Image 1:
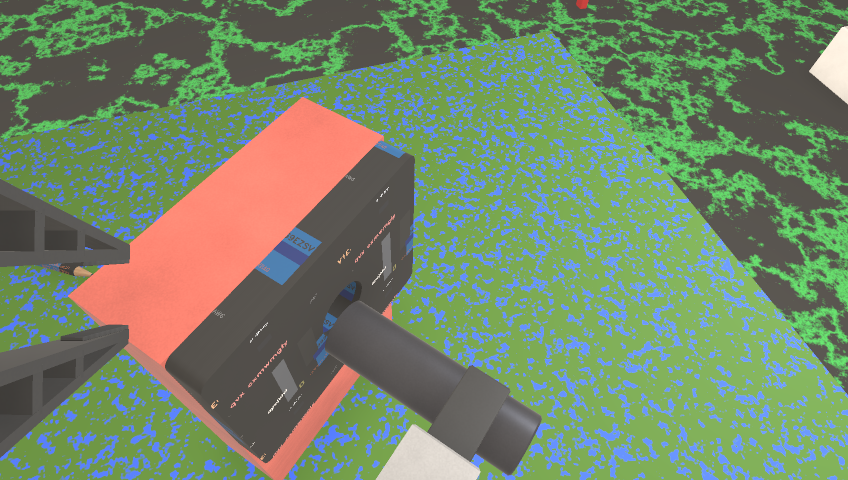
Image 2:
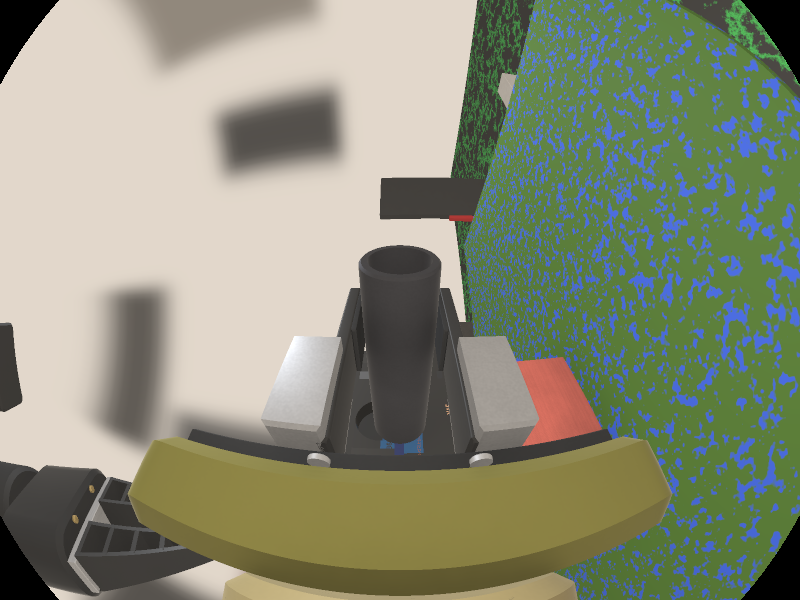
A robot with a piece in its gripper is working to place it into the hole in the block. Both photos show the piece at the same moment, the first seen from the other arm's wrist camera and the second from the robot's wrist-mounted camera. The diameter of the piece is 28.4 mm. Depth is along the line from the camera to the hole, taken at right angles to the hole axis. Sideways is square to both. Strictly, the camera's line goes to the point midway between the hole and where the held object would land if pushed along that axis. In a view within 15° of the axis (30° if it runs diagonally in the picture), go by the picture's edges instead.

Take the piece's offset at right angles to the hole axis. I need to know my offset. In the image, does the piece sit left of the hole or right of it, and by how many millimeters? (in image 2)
Right of it, 10.7 mm
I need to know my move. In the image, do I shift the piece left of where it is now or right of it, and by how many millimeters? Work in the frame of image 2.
Left of it, 10.7 mm
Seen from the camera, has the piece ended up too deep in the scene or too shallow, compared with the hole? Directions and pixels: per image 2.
Too shallow
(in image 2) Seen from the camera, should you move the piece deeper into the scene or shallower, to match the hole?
Deeper
